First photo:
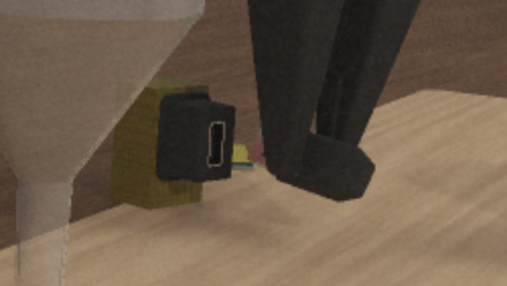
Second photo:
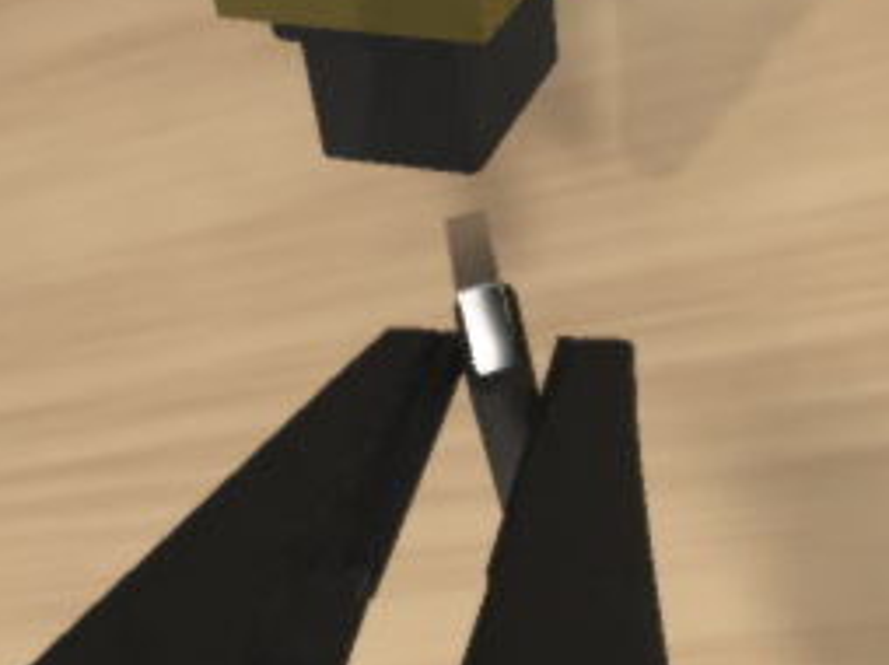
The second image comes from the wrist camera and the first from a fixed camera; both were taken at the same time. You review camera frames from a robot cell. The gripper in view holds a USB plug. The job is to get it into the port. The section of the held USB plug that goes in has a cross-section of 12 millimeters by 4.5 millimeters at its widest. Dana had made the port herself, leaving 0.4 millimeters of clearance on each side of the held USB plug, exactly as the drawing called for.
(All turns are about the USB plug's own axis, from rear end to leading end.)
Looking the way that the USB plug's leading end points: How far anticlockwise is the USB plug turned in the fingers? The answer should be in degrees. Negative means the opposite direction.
-22
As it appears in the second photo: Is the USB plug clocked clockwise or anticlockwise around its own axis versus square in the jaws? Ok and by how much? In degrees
anticlockwise, 22°
